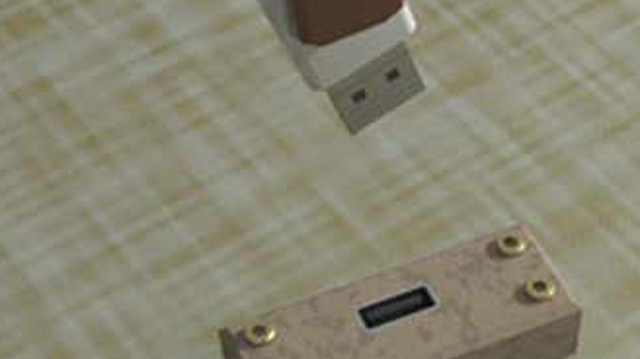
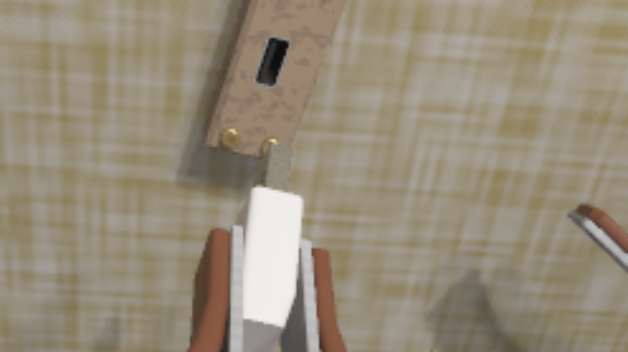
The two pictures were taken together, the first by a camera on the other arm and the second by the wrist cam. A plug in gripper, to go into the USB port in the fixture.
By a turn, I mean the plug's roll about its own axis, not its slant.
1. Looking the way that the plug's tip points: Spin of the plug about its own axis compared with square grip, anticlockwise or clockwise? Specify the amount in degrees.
0°
